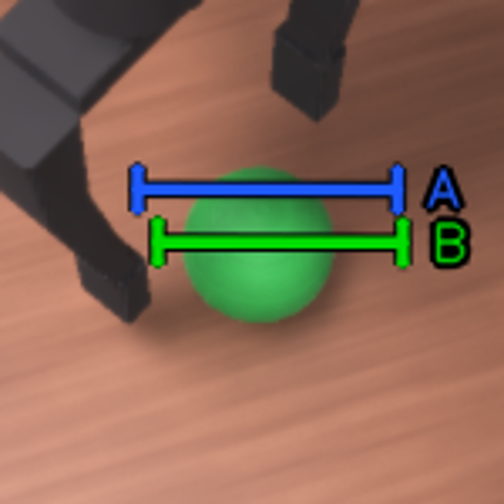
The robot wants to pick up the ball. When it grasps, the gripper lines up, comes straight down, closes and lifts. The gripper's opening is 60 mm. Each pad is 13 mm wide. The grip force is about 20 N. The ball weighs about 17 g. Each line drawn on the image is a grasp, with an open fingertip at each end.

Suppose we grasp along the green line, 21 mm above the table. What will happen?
It's held firmly, and lifts cleanly.
